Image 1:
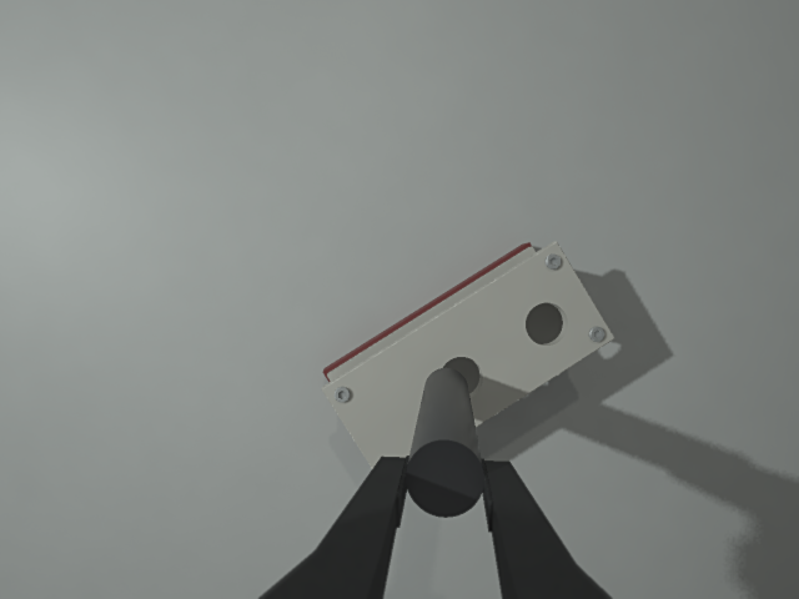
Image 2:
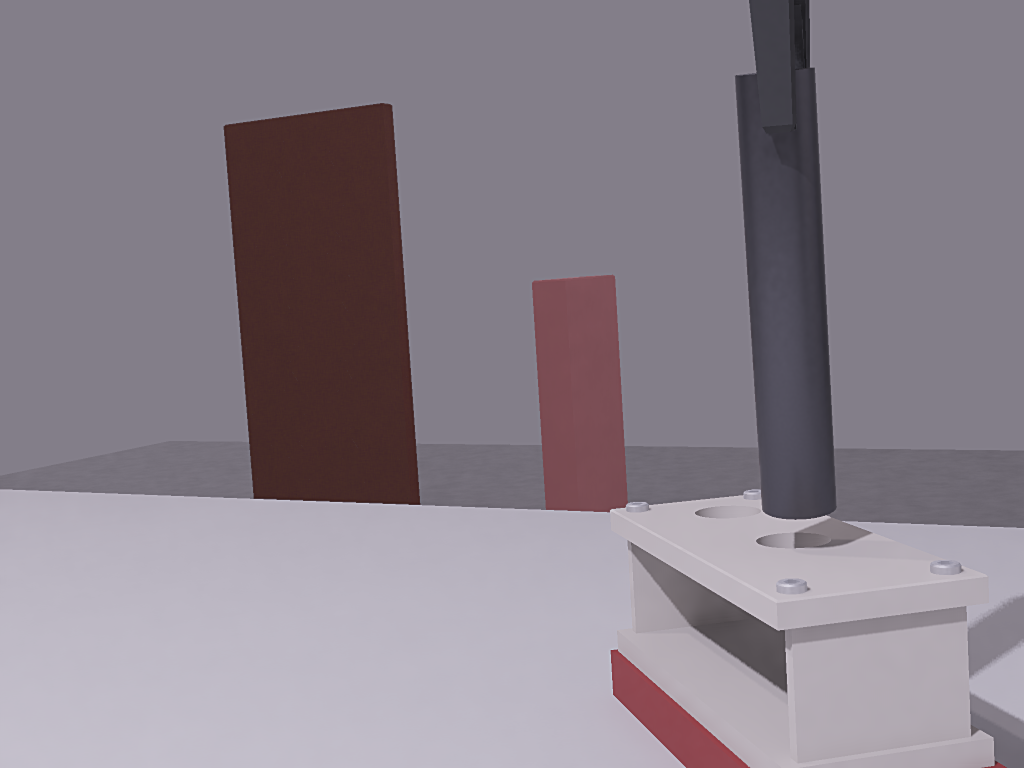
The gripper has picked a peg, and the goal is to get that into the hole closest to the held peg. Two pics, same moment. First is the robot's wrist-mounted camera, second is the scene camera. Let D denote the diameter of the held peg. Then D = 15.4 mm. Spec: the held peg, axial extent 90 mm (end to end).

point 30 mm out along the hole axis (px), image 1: (477, 394)
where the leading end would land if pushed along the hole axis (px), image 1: (442, 385)
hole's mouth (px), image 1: (461, 378)
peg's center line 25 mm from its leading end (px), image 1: (446, 405)
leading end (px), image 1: (446, 389)
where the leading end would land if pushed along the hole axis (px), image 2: (800, 547)
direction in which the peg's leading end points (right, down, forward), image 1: [0.08, -0.04, 1.00]
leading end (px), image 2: (799, 507)
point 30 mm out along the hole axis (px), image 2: (787, 402)
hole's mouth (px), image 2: (793, 540)
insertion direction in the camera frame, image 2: [0.06, 0.99, 0.09]
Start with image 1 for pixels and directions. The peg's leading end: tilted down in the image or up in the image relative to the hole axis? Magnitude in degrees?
0°
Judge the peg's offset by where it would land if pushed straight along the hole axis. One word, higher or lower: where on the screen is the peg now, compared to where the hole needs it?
lower
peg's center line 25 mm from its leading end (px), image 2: (792, 392)
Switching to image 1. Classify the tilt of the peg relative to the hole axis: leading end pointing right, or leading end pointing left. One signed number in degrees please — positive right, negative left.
8
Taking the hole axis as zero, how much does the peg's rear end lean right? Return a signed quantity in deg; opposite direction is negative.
-8
